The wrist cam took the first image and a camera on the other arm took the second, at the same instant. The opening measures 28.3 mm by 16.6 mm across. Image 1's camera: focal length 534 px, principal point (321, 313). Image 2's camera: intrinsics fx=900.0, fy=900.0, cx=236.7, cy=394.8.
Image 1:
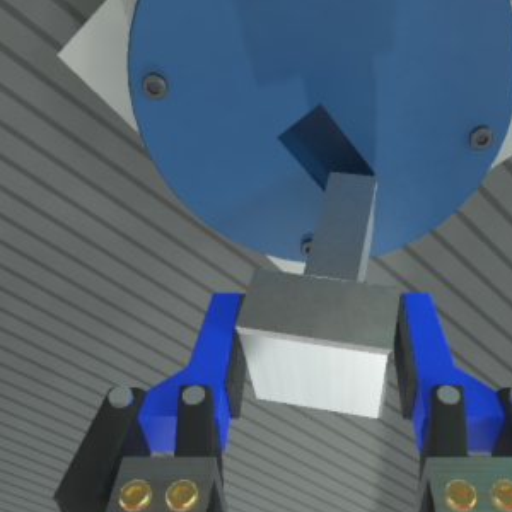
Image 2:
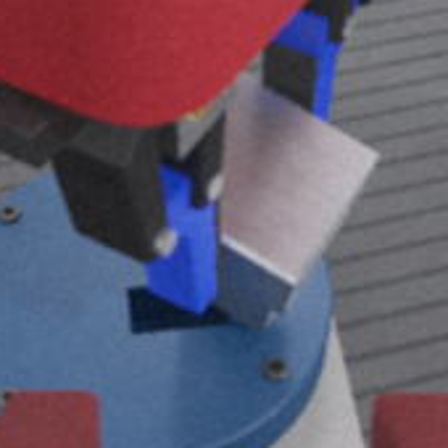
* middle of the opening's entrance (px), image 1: (327, 156)
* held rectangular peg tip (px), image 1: (352, 206)
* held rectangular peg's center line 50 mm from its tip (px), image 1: (322, 340)
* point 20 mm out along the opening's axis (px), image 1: (328, 189)
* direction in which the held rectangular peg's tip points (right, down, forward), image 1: [0.19, -0.81, 0.55]
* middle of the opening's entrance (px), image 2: (179, 305)
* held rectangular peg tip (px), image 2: (234, 289)
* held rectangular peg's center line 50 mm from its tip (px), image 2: (257, 198)
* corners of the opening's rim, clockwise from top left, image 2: (126, 287), (226, 277), (234, 324), (130, 335)
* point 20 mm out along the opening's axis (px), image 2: (175, 257)
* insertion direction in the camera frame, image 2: [0.00, 0.53, 0.85]
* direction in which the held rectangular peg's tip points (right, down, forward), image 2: [-0.10, 0.28, 0.95]
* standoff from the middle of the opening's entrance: 7.2 mm
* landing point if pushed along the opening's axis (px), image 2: (234, 305)
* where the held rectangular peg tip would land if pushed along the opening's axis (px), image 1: (351, 194)
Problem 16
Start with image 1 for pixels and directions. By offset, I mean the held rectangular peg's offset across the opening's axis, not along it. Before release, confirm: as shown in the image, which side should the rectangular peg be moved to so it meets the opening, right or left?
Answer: Left
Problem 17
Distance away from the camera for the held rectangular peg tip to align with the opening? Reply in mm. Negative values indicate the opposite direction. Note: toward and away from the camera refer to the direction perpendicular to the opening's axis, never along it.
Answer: -13.6
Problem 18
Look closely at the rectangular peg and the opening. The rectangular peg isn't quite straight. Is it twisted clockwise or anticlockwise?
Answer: clockwise
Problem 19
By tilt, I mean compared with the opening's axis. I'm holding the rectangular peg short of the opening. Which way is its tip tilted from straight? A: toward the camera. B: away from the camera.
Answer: A
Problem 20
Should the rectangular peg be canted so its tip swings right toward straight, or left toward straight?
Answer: Left
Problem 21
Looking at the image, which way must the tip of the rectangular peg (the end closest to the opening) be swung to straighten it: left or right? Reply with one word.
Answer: left
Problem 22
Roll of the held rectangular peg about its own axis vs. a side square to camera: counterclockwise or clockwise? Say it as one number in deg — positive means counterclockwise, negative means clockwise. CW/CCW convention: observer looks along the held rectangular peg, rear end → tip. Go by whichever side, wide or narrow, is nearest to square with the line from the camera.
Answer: 8
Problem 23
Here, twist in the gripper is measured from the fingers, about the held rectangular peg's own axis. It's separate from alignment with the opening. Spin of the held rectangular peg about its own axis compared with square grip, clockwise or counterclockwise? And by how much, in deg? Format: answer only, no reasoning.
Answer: counterclockwise, 1 degree
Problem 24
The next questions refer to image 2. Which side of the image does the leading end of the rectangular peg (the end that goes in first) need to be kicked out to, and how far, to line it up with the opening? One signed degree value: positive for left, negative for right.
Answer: -5°
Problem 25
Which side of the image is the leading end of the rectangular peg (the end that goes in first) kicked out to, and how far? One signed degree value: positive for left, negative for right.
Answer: 5°
